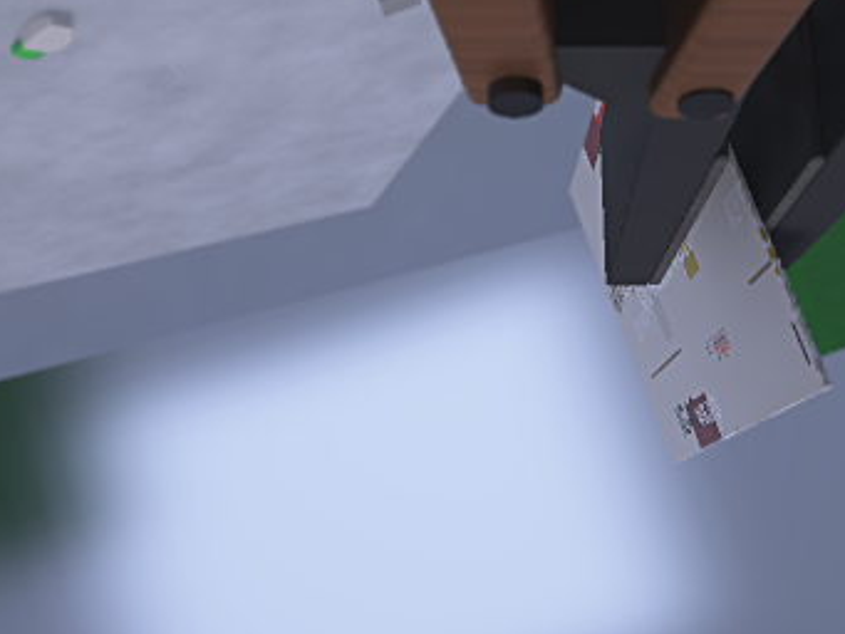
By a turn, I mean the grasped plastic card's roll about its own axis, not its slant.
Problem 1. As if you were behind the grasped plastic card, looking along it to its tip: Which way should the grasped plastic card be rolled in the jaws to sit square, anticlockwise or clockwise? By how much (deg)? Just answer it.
19° clockwise
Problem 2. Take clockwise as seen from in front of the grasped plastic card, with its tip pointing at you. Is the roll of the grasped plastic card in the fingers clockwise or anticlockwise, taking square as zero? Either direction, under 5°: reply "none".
Clockwise
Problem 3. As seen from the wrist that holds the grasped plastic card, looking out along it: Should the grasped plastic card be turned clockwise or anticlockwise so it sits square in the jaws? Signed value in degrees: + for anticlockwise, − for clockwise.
-19
